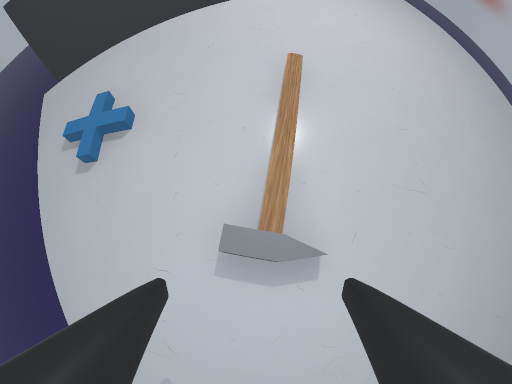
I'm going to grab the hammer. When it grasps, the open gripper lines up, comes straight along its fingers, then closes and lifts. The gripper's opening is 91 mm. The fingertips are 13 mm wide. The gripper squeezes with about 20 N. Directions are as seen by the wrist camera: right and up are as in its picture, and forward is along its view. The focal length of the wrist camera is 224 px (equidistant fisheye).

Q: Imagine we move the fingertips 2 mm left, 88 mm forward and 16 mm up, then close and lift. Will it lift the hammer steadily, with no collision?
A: No

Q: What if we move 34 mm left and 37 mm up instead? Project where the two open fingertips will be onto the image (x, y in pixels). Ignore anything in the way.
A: [108, 216] and [280, 219]

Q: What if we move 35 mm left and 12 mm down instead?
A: [115, 298] and [274, 313]
